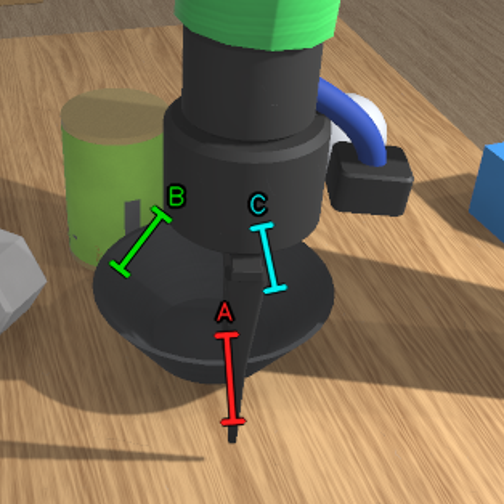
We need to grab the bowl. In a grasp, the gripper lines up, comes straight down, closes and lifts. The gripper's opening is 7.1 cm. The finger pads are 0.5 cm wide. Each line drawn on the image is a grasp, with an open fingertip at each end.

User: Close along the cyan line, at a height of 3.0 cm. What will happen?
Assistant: It swings in the fingers, since they grip too far from its center of mass.
